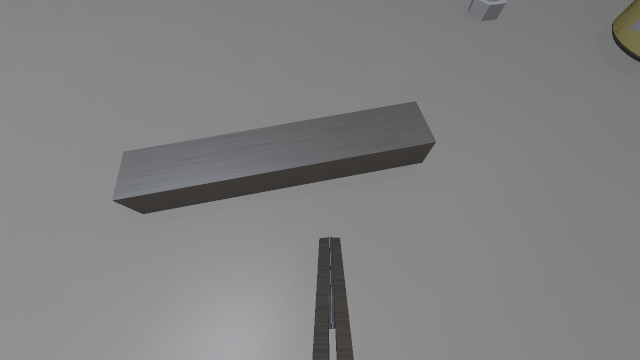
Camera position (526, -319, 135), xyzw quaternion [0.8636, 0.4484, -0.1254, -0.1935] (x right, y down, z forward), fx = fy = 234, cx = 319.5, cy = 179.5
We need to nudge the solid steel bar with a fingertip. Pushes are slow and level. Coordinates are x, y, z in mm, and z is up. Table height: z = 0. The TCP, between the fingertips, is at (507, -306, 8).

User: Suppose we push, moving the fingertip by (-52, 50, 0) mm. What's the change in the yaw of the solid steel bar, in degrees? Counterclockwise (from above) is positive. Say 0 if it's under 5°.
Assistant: 17

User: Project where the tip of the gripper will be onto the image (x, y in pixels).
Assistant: (345, 138)

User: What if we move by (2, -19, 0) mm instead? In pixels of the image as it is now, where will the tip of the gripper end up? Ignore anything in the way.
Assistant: (302, 273)

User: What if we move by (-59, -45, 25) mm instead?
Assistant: (184, 191)

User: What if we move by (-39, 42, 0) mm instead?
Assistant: (348, 157)

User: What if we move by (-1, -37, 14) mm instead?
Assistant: (260, 290)
